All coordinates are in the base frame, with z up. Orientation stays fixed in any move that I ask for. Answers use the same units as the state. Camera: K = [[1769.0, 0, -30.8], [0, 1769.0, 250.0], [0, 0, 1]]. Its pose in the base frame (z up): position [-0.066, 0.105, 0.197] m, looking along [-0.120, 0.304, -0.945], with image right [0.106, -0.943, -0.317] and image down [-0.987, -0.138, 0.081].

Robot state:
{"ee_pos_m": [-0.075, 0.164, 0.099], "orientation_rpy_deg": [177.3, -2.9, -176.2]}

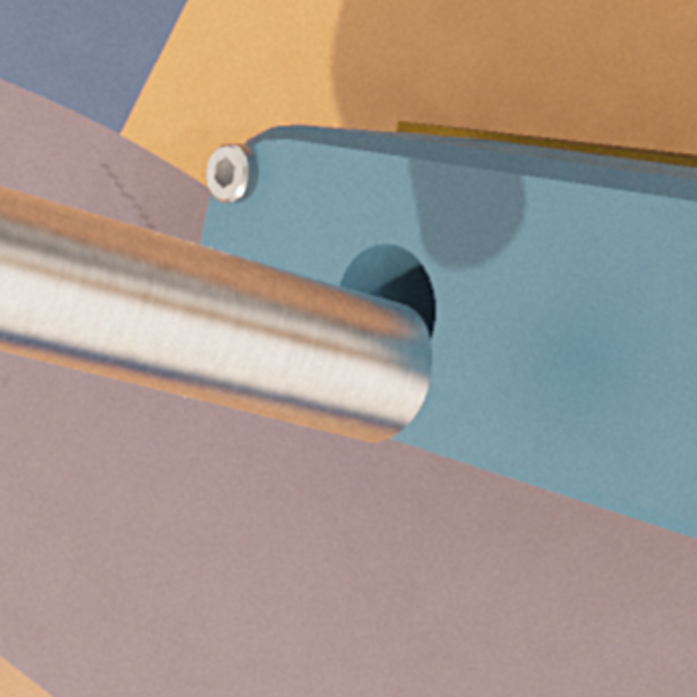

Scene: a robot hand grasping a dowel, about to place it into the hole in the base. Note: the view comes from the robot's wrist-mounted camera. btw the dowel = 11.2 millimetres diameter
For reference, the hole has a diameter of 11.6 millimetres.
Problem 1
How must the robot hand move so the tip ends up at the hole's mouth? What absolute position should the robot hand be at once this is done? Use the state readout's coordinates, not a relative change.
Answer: [-0.072, 0.166, 0.082]
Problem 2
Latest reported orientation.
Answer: [177.3, -2.9, -176.2]
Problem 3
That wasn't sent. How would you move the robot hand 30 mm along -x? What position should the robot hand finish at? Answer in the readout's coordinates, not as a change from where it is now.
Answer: [-0.105, 0.164, 0.099]
